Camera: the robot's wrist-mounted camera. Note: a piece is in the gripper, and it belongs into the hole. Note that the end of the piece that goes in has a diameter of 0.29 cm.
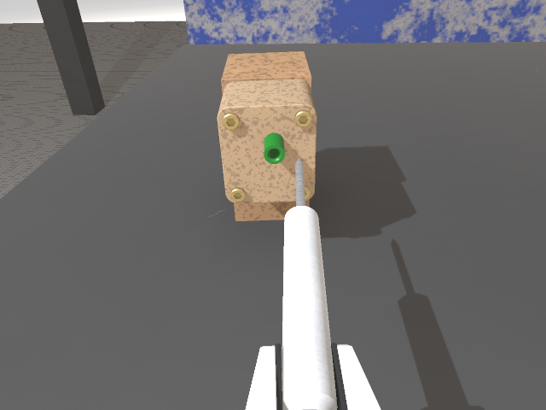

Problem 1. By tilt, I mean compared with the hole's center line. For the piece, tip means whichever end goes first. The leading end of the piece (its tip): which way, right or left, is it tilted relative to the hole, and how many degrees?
Right, 3°
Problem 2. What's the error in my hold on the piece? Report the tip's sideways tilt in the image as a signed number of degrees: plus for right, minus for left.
3°
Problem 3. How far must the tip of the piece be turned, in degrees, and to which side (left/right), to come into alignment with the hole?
3 degrees, left
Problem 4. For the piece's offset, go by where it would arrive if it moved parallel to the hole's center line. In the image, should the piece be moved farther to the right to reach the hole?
No
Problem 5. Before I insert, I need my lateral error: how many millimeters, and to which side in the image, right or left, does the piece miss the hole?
9.1 mm, right
